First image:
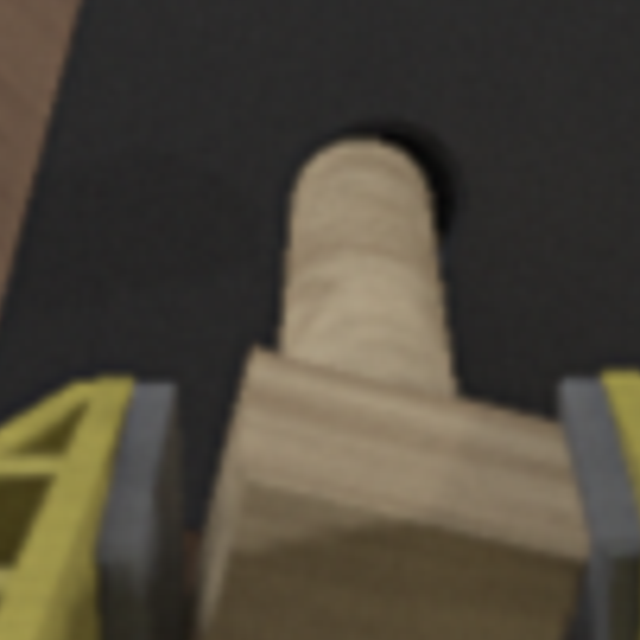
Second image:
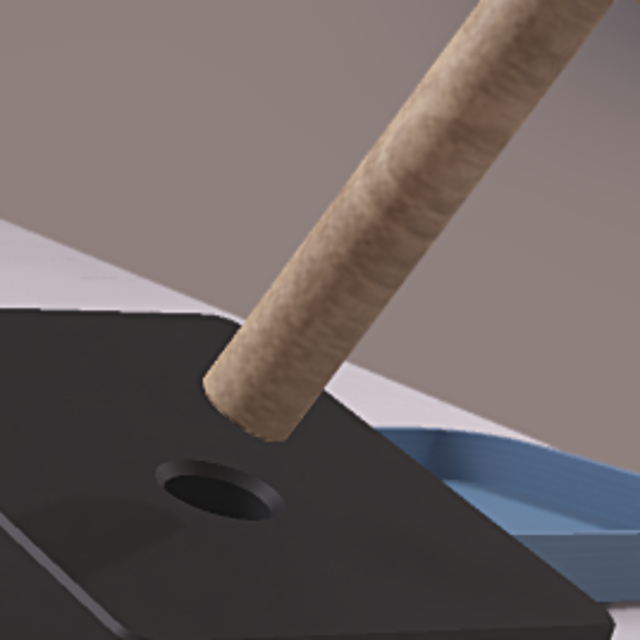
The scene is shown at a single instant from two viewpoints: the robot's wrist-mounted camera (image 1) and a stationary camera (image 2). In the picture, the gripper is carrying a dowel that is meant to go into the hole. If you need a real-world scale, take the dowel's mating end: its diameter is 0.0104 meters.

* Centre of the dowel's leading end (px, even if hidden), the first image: x=361, y=206
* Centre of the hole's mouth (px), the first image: x=385, y=202
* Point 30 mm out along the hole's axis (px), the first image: x=305, y=207
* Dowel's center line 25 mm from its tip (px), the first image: x=363, y=314
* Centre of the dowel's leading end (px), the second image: x=242, y=411
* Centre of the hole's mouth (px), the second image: x=220, y=489
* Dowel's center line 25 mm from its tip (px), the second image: x=386, y=218
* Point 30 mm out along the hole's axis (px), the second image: x=298, y=218
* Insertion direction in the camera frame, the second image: [-0.26, 0.88, 0.41]
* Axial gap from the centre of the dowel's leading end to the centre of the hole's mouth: 9 mm
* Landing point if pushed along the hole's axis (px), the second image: x=219, y=490
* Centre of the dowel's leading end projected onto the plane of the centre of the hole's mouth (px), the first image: x=381, y=204
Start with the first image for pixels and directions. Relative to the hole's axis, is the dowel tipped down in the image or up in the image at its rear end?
Down
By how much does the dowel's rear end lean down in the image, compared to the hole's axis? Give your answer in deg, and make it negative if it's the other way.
16
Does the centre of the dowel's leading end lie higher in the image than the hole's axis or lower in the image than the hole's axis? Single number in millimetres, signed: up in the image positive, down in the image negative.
0
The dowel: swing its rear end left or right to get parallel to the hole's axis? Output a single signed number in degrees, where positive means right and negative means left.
-11
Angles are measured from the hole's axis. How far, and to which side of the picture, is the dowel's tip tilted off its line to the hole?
11° to the left
